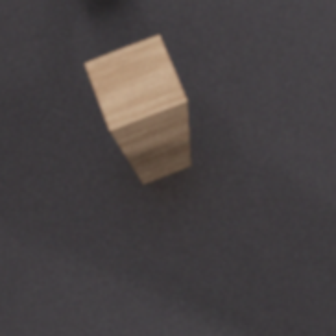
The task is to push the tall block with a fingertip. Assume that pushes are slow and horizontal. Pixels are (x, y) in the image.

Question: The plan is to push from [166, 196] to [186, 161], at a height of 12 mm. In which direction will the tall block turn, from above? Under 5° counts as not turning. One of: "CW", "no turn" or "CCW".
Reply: CCW
